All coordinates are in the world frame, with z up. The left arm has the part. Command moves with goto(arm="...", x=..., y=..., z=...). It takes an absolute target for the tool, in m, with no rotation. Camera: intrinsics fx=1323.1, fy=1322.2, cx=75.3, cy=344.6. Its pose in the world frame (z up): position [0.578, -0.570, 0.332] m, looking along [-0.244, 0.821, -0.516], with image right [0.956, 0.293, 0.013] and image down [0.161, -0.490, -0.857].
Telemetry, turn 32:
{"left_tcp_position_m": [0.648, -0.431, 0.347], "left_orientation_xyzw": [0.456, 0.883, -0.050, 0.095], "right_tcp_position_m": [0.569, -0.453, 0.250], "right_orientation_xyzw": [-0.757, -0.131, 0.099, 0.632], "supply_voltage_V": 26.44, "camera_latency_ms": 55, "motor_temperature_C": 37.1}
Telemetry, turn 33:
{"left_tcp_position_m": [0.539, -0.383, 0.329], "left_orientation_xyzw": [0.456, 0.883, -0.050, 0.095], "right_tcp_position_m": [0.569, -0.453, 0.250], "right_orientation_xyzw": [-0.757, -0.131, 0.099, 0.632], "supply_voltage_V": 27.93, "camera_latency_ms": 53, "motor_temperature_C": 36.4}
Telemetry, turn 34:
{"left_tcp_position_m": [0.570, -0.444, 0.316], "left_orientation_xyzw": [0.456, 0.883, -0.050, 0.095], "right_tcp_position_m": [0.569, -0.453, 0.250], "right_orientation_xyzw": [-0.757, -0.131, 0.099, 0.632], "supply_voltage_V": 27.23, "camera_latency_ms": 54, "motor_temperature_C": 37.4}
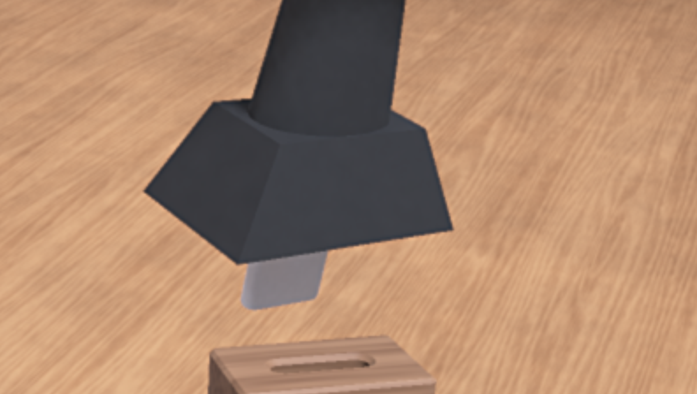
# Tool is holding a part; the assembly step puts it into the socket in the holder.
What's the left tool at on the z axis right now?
0.316 m
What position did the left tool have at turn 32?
[0.648, -0.431, 0.347]
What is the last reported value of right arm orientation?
[-0.757, -0.131, 0.099, 0.632]
